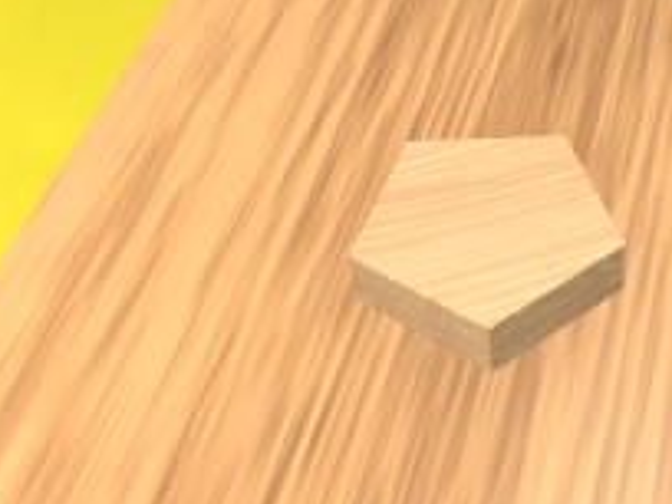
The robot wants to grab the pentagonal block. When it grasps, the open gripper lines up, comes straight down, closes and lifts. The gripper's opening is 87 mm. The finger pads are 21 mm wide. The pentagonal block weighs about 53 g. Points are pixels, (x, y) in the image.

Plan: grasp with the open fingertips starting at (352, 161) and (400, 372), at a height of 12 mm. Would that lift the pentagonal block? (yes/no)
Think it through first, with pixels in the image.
Way in: clear.
The fingers overlap it by 8 mm from their tips.
They meet a corner or a slope.
That's too steep for friction to hold.
Answer: no
